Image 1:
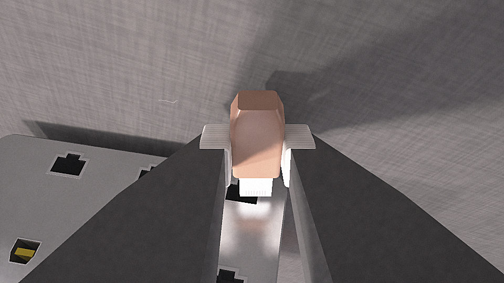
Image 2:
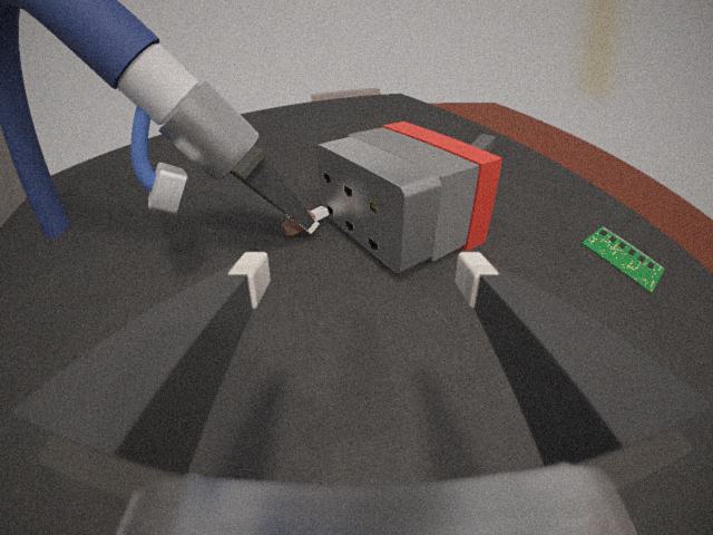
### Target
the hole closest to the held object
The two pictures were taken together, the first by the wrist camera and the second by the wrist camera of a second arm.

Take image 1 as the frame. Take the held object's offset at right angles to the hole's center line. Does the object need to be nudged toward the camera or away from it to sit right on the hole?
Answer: Toward it
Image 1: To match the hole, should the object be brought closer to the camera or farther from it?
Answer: Closer
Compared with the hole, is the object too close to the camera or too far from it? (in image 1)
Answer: Too far
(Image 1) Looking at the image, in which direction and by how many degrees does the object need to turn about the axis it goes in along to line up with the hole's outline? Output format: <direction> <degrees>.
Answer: clockwise 9
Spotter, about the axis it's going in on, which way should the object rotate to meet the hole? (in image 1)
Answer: Clockwise
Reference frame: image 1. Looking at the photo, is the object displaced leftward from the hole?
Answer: No
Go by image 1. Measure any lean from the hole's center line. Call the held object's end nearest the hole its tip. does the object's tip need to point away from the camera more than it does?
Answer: yes
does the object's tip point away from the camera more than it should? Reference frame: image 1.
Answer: no
